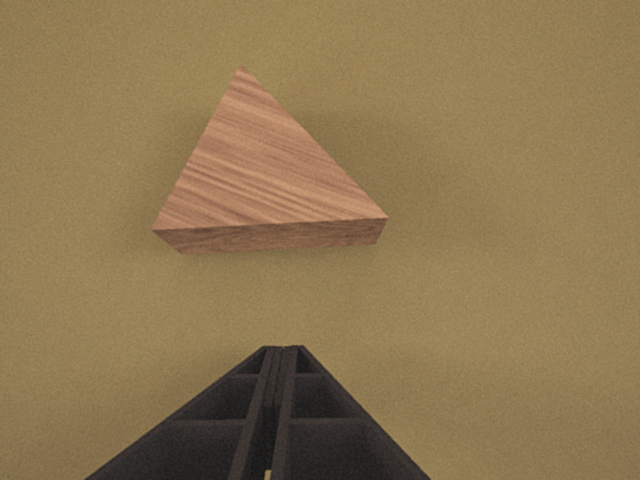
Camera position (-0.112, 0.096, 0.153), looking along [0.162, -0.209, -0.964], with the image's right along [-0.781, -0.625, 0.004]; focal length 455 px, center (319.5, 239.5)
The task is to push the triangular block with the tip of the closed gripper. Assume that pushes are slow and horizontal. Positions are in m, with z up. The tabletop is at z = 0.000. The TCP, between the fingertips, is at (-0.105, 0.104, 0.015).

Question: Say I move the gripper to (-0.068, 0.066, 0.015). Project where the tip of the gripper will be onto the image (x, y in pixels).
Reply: (268, 201)

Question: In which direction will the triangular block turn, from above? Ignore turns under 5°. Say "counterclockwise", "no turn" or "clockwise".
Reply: no turn

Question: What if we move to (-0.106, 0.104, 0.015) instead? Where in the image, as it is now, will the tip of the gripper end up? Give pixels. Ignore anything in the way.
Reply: (284, 372)
